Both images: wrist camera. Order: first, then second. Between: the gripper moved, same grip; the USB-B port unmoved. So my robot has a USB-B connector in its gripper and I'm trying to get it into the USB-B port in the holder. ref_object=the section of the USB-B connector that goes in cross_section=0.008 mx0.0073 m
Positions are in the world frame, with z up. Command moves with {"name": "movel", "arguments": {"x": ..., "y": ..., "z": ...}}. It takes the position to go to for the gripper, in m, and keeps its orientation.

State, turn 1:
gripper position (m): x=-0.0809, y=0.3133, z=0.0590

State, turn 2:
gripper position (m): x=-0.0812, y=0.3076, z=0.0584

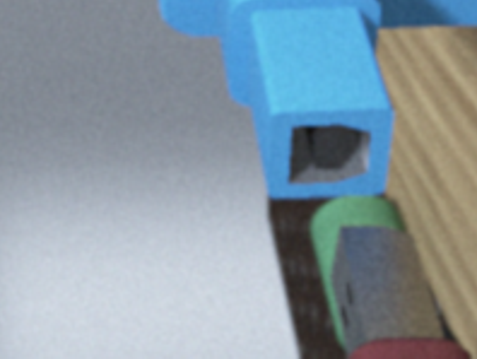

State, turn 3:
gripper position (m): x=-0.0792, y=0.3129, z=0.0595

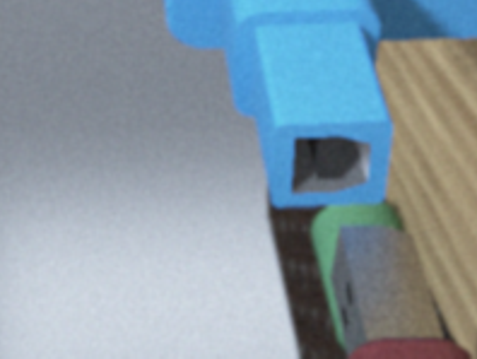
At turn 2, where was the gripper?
x=-0.0812, y=0.3076, z=0.0584
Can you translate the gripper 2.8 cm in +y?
{"name": "movel", "arguments": {"x": -0.0792, "y": 0.3409, "z": 0.0595}}
